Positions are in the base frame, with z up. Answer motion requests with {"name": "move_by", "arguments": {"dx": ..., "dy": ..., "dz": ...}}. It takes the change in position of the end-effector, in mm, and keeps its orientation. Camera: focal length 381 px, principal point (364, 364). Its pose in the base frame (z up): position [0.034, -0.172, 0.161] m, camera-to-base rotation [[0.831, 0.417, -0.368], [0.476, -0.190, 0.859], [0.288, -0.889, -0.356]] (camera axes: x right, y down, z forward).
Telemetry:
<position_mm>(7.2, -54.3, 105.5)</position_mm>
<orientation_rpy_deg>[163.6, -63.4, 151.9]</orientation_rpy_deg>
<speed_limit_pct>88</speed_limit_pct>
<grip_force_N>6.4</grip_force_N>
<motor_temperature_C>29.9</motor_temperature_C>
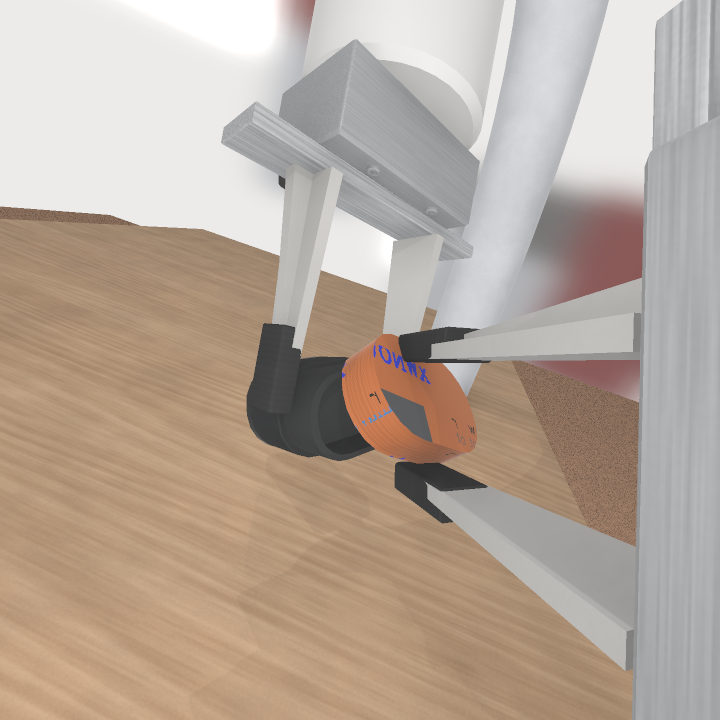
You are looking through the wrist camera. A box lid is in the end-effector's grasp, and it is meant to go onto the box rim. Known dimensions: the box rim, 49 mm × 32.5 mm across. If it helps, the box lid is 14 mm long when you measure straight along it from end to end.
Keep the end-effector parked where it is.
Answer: {"name": "move_by", "arguments": {"dx": 0.0, "dy": 0.0, "dz": 0.0}}

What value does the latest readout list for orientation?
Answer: [163.6, -63.4, 151.9]
